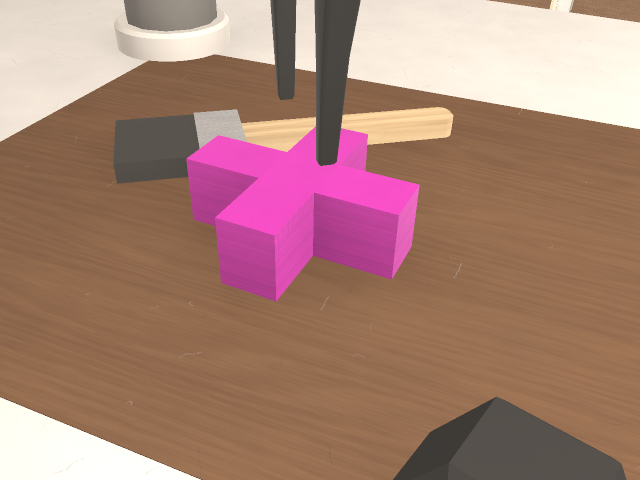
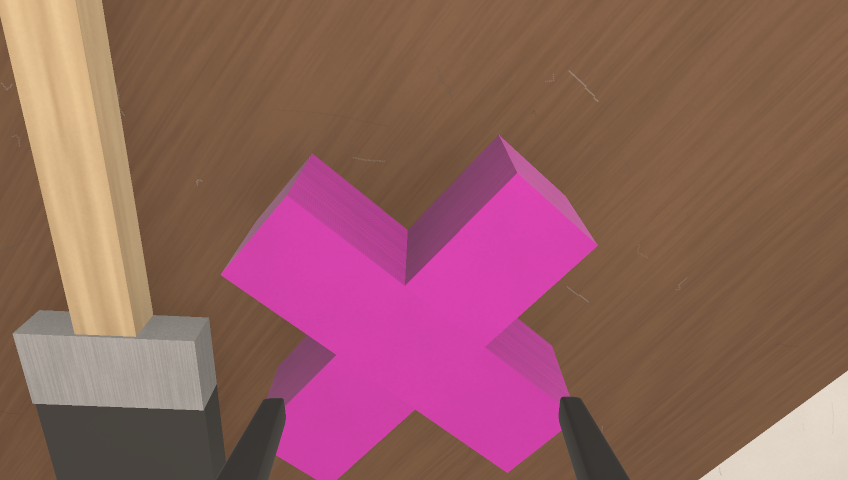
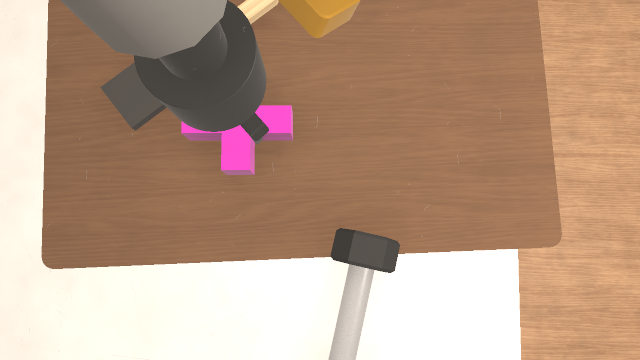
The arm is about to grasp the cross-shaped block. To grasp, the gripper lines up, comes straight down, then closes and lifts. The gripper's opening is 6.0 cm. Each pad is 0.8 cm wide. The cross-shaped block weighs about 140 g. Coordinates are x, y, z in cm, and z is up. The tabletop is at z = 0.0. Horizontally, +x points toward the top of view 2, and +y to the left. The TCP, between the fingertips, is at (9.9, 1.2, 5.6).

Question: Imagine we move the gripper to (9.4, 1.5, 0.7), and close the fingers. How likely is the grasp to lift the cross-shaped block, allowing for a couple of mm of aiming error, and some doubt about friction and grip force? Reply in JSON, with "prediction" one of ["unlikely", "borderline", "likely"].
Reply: {"prediction": "borderline"}
